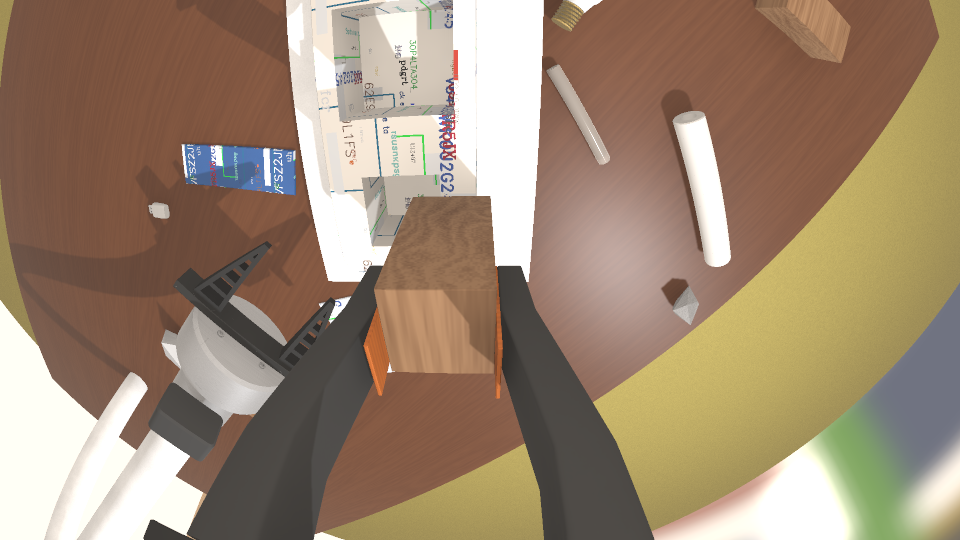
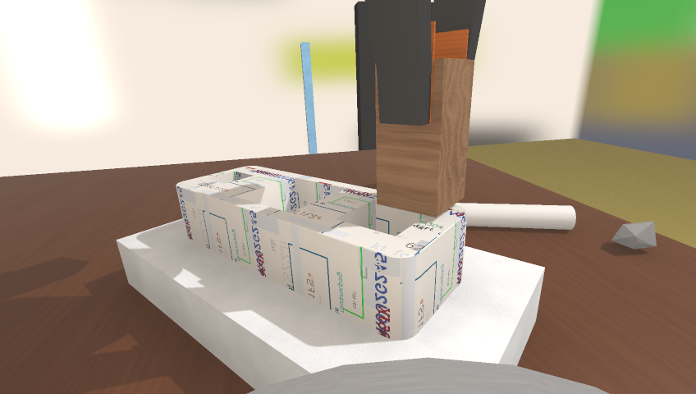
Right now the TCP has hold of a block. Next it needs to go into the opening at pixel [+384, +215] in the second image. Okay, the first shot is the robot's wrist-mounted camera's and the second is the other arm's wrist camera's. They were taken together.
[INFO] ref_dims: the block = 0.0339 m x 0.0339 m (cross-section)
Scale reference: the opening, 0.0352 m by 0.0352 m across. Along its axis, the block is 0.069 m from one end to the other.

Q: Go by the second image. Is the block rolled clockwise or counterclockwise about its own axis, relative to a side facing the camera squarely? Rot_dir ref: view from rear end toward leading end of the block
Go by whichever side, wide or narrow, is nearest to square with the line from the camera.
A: Clockwise
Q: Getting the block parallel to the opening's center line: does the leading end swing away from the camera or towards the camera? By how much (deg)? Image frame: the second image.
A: 0°
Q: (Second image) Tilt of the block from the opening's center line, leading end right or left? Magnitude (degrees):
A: 0°
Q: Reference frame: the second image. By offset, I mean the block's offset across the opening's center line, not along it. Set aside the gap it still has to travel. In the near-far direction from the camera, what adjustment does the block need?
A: Move it nearer the camera.
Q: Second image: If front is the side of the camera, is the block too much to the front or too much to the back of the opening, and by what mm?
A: Too much to the back, 15.3 mm.
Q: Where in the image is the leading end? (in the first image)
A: x=452, y=230
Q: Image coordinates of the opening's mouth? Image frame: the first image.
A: x=403, y=212
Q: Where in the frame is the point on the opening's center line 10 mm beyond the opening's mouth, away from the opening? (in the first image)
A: x=398, y=221
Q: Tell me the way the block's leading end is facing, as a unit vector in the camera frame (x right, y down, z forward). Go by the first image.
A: [0.00, -0.54, 0.84]
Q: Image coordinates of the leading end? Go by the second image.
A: x=420, y=201
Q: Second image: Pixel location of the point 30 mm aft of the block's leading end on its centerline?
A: x=422, y=145
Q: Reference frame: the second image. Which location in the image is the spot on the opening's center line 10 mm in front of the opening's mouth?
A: x=384, y=196
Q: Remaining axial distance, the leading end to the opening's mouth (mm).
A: 2.5 mm
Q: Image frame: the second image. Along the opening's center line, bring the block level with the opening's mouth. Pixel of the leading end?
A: x=420, y=205
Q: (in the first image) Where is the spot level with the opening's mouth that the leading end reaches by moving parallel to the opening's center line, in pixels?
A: x=453, y=228
